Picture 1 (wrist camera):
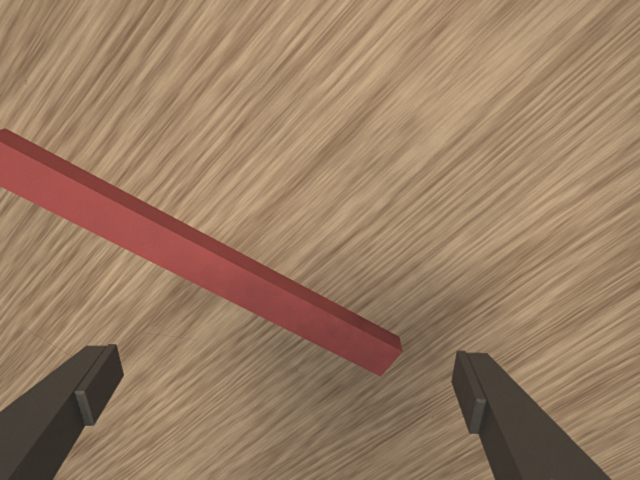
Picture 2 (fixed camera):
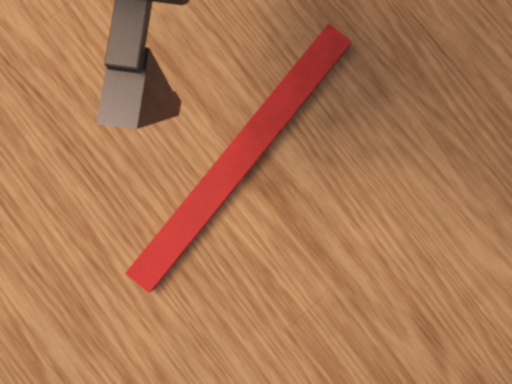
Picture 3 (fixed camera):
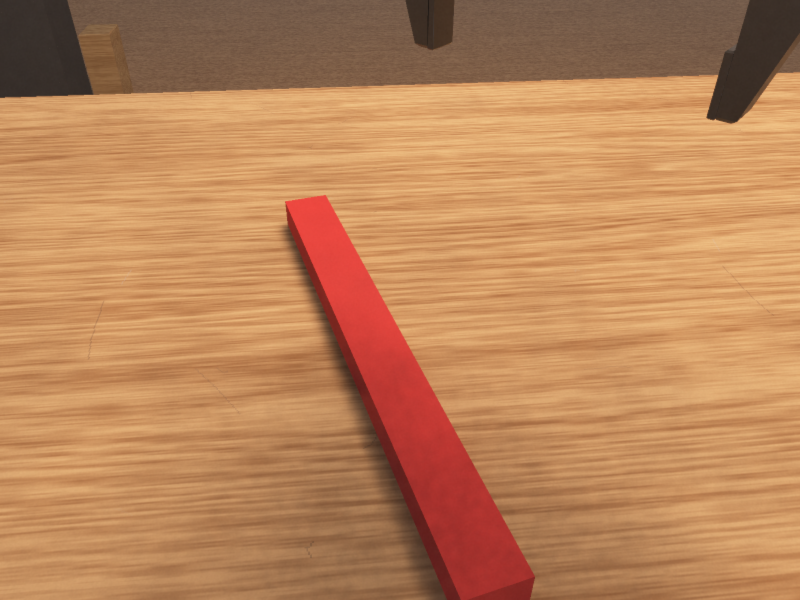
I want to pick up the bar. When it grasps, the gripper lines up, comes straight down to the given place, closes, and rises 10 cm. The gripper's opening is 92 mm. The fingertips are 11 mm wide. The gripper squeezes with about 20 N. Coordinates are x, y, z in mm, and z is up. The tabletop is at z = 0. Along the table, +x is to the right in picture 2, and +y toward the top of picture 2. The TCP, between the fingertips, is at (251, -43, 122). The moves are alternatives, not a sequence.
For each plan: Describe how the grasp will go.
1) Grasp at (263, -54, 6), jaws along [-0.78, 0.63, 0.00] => A finger hits the bar on the way in.
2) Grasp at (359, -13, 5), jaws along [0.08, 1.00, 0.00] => It slips out as the fingers close.
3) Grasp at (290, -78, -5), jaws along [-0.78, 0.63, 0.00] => A finger hits the table on the way in.
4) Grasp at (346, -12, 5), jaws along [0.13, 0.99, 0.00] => It slips out as the fingers close.
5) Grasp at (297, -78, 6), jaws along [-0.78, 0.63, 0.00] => It's held firmly, and lifts cleanly.
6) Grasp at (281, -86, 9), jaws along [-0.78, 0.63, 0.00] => It's held firmly, and lifts cleanly.
